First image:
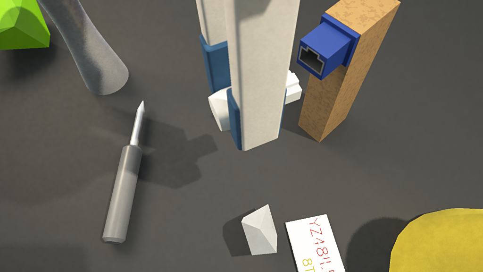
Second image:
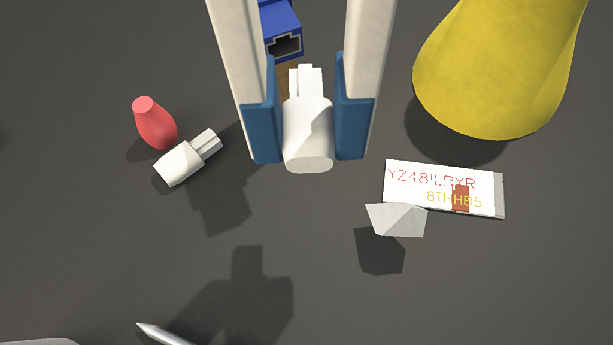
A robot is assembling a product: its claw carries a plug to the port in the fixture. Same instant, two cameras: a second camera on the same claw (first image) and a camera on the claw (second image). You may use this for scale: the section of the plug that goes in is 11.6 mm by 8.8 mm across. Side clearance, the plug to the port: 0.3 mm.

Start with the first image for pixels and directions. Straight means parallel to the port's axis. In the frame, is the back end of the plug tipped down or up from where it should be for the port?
up
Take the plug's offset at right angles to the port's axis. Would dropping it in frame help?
No
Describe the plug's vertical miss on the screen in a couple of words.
Too far down
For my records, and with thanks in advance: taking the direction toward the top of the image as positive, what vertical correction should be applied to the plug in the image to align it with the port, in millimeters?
+4 mm
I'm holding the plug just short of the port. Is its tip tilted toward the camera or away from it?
Toward the camera.
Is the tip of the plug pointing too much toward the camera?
Yes
